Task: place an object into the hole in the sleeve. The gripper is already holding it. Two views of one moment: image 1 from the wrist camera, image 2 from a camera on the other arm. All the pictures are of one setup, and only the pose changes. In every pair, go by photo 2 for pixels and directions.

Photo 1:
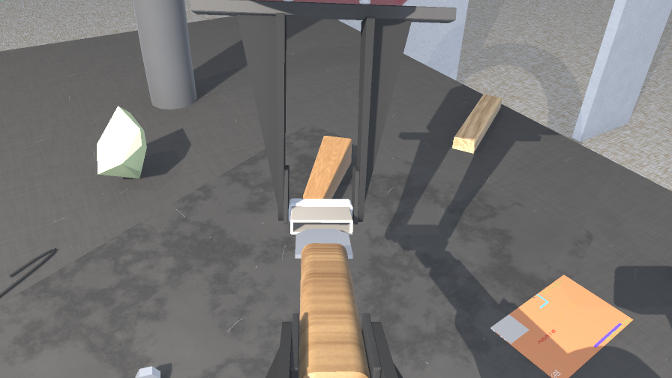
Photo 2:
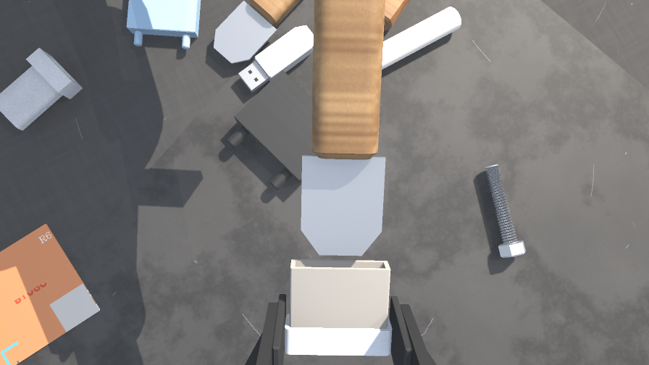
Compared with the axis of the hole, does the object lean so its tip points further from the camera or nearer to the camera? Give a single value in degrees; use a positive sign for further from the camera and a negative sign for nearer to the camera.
0

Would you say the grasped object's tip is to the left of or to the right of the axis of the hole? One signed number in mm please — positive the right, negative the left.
0.0

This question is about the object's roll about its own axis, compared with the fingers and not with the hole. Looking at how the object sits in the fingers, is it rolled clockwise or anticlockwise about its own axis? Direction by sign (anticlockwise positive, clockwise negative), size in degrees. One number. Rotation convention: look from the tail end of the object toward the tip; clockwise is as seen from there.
0

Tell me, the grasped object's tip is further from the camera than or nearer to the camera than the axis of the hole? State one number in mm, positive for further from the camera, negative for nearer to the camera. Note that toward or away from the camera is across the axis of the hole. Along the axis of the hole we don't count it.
0.0

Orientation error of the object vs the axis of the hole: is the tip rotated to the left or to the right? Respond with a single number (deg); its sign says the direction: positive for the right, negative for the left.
0
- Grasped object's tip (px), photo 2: (340, 255)
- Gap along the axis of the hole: 3.1 mm

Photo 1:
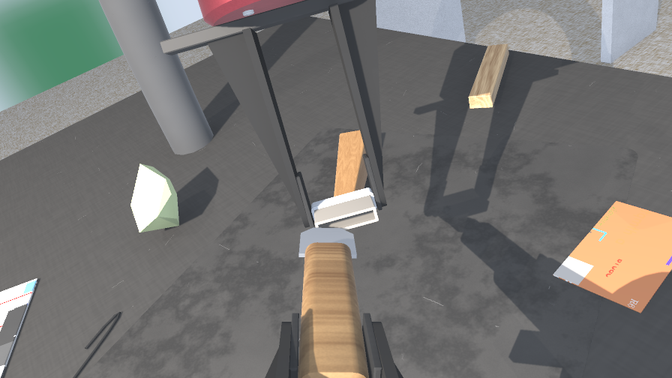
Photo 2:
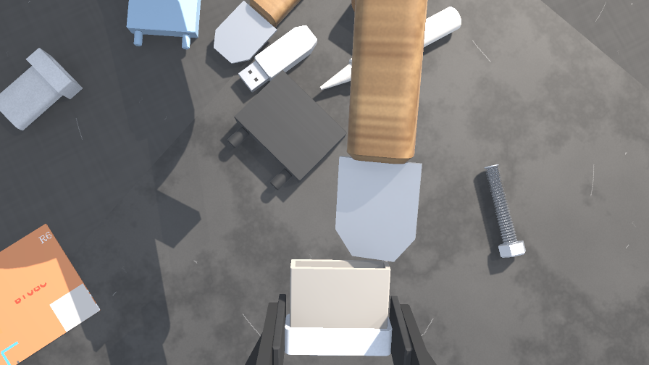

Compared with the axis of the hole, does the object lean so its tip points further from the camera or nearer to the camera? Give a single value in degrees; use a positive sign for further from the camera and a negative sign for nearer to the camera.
-1

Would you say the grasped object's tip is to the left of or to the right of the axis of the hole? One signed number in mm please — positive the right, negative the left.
10.0

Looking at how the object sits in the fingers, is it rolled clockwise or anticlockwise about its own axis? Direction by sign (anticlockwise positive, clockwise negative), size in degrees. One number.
0

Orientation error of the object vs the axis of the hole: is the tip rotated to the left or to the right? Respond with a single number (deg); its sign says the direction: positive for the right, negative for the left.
-1
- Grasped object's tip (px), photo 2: (373, 258)
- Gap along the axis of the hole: 2.2 mm

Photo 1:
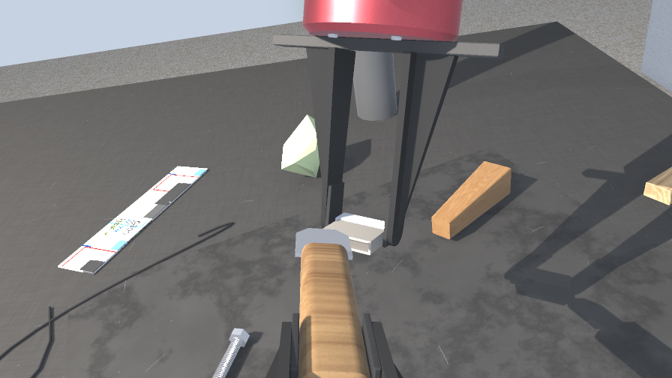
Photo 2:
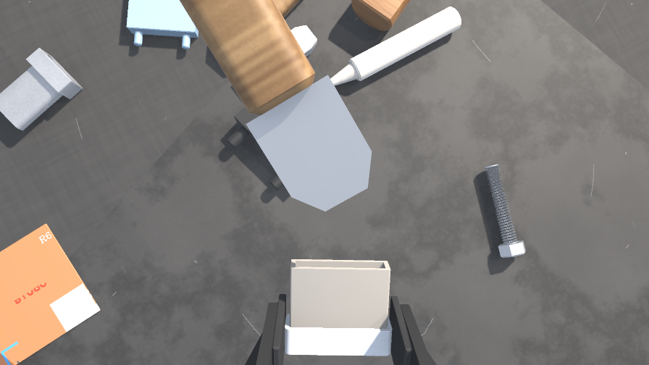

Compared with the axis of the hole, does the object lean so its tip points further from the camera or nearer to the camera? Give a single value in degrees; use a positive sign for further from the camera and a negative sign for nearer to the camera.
2

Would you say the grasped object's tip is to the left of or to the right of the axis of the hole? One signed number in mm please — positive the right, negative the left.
1.1

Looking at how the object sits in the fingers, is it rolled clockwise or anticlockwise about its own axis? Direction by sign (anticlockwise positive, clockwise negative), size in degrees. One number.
-3

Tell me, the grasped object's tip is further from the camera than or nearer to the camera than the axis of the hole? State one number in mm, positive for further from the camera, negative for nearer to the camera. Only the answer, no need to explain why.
-15.1

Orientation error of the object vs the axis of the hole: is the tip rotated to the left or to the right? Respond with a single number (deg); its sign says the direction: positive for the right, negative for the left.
32
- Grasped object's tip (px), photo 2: (346, 199)
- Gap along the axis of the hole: 24.5 mm
